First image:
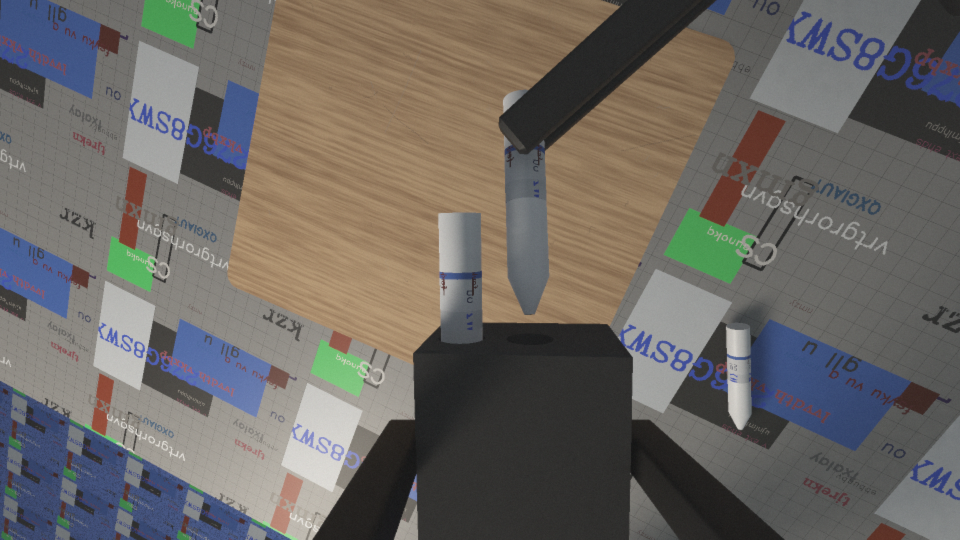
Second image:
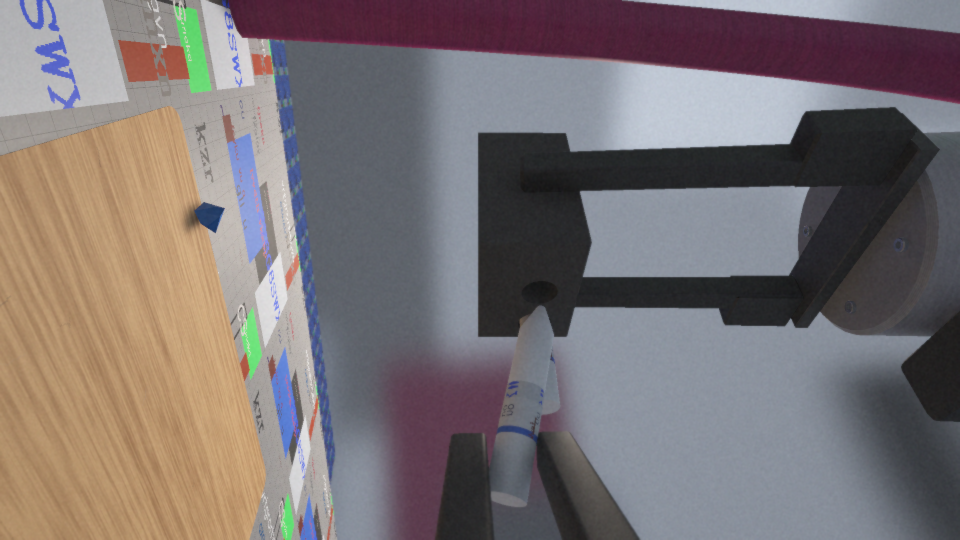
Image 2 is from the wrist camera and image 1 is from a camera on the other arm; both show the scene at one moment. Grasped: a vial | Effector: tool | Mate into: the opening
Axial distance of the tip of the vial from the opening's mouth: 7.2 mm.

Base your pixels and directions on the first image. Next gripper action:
Tilt the vial's tail end 14° toward the camera, pivoting on its leading end. Then guide it straight in.

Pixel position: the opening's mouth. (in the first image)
(529, 339)

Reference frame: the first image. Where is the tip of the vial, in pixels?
(529, 314)

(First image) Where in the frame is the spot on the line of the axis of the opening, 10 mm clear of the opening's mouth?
(529, 305)

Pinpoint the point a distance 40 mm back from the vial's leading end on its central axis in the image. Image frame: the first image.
(525, 182)

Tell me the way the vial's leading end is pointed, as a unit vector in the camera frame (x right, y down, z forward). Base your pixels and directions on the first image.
[0.02, 0.99, -0.14]

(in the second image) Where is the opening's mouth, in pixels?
(539, 292)

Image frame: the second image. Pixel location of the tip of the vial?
(541, 308)

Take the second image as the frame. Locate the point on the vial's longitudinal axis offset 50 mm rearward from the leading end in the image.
(516, 440)

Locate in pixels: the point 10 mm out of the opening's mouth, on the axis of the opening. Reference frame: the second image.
(542, 313)

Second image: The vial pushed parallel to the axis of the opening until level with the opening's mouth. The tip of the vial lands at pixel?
(539, 292)

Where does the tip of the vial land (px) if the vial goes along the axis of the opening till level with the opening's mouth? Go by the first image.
(529, 338)

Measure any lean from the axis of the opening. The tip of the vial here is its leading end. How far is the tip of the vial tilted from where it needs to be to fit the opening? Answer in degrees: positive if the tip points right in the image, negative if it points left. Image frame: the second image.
+14°
